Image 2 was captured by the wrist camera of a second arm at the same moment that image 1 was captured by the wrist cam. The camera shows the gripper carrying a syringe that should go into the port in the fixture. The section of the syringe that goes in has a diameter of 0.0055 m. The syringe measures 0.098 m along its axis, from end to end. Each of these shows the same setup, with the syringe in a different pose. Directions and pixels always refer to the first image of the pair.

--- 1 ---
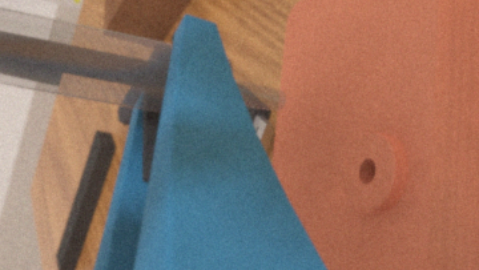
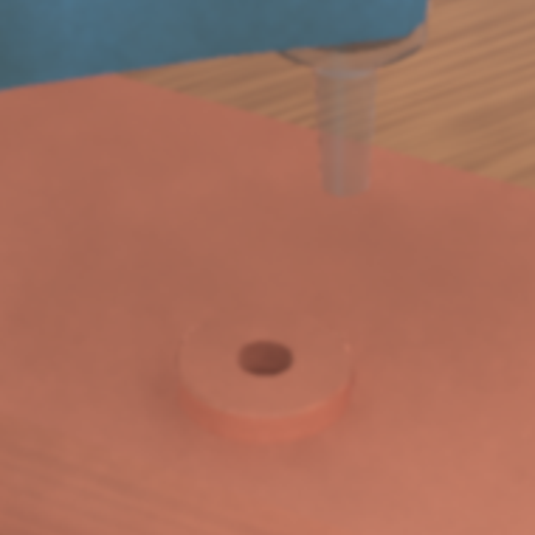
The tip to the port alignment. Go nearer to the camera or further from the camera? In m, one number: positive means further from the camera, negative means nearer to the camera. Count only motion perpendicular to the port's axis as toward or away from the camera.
+0.0027
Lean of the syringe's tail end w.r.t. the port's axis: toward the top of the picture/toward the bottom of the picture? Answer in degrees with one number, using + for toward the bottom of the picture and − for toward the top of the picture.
+2

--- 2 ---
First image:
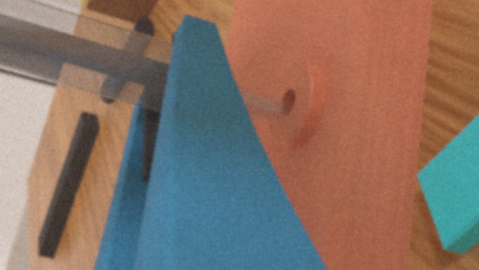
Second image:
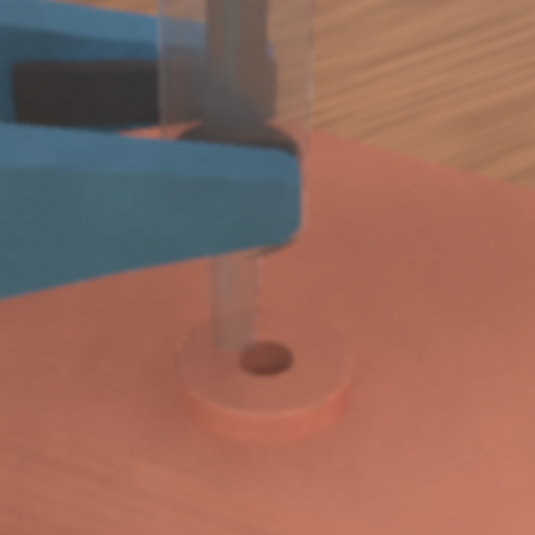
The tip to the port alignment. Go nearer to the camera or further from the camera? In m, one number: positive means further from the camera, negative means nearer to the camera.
+0.0021
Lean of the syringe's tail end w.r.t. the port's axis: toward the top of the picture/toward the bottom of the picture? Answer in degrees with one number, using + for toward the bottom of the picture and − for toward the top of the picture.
-1
